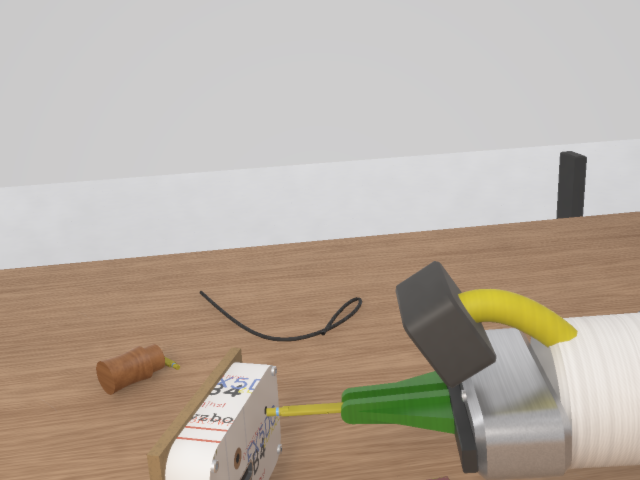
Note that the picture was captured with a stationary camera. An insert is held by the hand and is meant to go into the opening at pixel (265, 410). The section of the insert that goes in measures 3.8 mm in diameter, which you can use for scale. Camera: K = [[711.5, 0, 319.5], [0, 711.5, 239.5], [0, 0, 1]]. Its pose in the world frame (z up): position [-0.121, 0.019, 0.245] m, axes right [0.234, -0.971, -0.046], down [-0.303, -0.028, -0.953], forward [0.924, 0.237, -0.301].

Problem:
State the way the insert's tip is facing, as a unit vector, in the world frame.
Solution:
[-0.18, 0.98, -0.06]
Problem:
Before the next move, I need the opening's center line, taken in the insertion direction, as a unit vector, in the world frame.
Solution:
[0.00, 1.00, 0.00]
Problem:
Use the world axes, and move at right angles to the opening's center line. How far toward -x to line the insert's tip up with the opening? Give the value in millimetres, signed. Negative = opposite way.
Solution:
-21
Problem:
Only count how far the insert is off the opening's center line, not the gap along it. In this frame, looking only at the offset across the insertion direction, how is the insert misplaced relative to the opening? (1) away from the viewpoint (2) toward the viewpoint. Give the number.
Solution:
2
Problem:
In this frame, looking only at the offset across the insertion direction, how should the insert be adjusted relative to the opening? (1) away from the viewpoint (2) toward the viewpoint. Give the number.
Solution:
1
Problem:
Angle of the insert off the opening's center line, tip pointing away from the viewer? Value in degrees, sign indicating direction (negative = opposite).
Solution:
-7
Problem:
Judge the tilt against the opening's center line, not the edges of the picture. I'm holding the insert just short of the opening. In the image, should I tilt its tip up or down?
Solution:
Up
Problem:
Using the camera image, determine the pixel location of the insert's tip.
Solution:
[266, 412]
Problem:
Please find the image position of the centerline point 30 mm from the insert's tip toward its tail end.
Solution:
[331, 408]
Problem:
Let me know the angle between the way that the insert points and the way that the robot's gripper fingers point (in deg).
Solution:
0°
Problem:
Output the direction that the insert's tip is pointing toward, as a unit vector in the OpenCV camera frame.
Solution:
[-0.99, 0.08, 0.08]
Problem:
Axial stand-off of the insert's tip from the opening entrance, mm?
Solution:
8 mm
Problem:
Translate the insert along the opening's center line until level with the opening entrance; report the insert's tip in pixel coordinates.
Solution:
[249, 410]
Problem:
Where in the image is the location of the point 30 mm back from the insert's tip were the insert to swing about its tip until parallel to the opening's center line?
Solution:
[330, 418]
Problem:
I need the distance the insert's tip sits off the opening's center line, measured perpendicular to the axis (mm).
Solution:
25 mm
